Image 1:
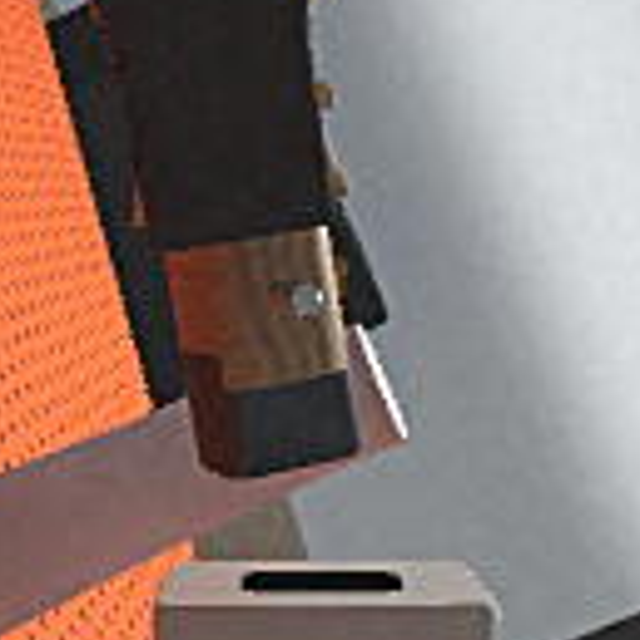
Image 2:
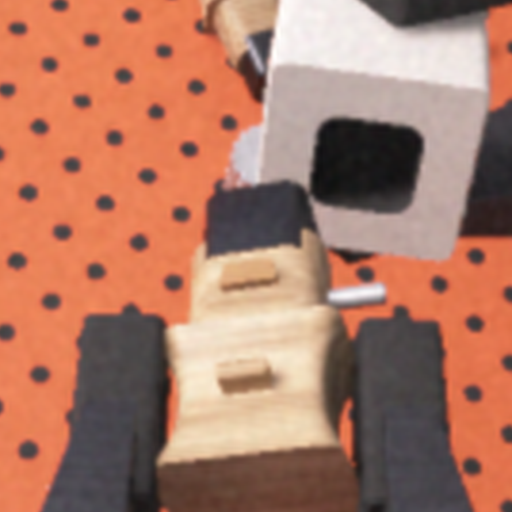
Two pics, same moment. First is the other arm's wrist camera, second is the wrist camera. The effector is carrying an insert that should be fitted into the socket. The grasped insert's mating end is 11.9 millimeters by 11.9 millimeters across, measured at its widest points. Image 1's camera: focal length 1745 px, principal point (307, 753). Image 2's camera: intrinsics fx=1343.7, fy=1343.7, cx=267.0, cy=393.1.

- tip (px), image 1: (280, 460)
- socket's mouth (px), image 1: (321, 581)
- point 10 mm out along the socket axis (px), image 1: (321, 453)
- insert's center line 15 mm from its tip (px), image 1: (250, 278)
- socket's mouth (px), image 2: (365, 166)
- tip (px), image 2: (263, 219)
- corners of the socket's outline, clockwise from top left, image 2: (318, 113), (428, 128), (409, 217), (305, 203)
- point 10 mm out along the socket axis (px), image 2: (362, 217)
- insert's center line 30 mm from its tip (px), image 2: (260, 434)
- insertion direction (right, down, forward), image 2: [0.09, -0.68, 0.72]
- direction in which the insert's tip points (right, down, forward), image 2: [0.01, -0.80, 0.60]
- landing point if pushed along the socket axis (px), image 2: (270, 176)
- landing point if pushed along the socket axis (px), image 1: (280, 563)
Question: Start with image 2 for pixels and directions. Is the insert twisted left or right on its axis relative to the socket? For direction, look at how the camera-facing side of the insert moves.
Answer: left
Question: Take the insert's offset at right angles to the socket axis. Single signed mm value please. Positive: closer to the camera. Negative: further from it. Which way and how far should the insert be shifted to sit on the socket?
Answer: 3
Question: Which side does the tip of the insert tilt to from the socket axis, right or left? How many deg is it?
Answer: left, 5°
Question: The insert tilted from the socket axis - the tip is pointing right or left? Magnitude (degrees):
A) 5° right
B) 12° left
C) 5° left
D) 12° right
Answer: C
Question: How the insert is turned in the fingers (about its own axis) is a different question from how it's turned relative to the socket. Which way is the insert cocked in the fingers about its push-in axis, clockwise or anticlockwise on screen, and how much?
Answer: anticlockwise, 13°
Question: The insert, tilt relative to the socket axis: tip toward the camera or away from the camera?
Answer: toward
